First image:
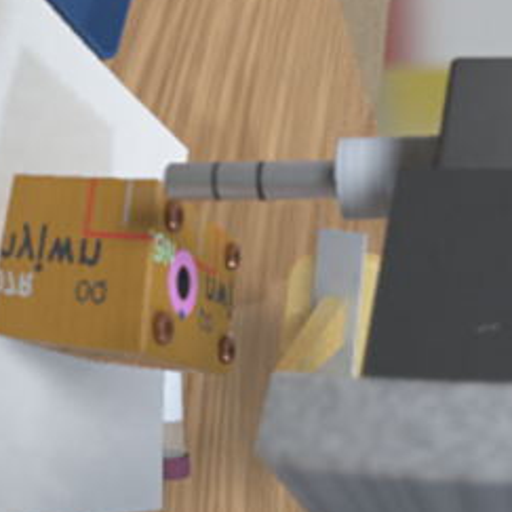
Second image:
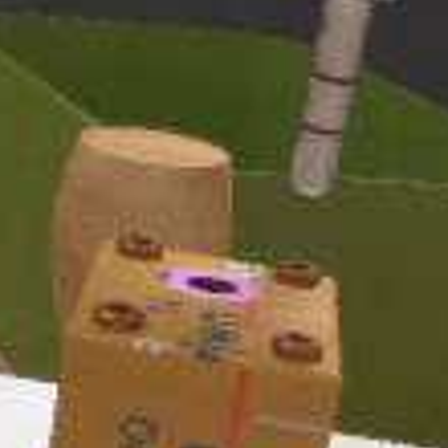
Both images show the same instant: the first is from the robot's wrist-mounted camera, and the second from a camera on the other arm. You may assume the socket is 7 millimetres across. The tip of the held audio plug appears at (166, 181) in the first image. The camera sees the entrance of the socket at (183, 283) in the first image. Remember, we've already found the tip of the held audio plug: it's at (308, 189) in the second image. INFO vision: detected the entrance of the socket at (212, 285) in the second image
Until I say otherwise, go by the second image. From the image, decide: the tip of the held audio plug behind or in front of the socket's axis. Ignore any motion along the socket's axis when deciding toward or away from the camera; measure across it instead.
behind

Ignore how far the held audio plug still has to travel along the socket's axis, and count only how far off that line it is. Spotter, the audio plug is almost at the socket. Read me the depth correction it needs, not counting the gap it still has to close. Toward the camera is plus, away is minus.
+28 mm

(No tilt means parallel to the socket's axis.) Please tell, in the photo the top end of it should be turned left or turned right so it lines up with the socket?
left

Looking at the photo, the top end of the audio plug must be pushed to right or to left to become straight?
left

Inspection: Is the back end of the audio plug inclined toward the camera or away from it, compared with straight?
The back end is inclined 3.9° toward the camera.

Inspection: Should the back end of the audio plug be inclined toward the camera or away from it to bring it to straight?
The back end should be inclined 3.9° away from the camera.

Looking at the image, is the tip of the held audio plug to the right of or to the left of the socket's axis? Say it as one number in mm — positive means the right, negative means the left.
+11

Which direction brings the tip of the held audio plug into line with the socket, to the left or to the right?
left

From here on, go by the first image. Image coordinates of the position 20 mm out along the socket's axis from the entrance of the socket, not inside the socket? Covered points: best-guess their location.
(278, 287)

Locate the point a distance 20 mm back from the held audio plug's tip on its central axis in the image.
(281, 180)

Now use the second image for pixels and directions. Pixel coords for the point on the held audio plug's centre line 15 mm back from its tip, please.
(330, 88)

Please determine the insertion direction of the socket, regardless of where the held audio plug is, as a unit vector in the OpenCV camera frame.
[-0.11, 0.95, 0.28]

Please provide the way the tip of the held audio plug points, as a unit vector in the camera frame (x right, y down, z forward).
[-0.13, 0.93, 0.36]

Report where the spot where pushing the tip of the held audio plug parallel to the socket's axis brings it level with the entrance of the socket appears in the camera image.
(299, 245)

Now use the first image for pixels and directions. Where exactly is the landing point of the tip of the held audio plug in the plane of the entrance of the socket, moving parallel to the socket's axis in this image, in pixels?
(124, 180)

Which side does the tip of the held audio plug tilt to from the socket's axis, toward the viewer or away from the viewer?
toward

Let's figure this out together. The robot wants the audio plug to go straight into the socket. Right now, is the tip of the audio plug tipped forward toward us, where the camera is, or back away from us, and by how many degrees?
Forward toward us, 4.4 degrees.

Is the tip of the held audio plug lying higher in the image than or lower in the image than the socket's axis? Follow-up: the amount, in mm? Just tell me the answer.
18 mm higher

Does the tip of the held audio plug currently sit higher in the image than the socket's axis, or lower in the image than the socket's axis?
higher
